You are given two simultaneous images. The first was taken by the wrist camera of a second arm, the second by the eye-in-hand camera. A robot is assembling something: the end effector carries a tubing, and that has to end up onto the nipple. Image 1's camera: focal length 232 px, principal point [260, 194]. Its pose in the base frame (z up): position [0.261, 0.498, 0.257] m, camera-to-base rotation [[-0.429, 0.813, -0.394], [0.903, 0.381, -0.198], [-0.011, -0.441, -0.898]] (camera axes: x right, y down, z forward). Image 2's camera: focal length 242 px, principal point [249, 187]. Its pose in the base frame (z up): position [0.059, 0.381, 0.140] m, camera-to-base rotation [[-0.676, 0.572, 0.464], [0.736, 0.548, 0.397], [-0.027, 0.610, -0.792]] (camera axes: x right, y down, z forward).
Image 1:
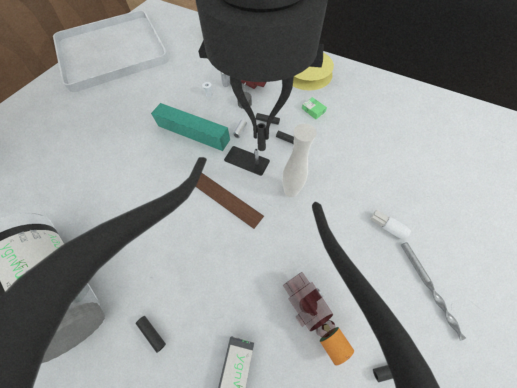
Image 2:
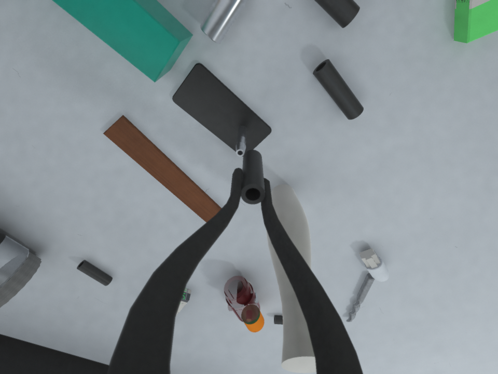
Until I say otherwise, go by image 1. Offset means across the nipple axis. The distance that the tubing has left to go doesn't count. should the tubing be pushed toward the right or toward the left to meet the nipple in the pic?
toward the left
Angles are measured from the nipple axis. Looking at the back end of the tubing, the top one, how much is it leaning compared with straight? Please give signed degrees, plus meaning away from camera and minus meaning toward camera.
+6°
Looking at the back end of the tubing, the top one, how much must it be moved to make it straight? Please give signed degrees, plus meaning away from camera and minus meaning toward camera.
-6°
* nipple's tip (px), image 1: [256, 149]
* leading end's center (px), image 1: [261, 148]
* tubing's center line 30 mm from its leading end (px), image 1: [261, 129]
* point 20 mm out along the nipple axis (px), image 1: [255, 138]
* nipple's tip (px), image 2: [240, 152]
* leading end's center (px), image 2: [252, 158]
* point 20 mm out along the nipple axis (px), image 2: [237, 174]
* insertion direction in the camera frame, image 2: [0.03, -0.61, 0.79]
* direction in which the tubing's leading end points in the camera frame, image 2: [0.01, -0.52, 0.85]
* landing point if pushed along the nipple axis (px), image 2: [252, 155]
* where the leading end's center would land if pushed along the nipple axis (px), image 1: [261, 149]
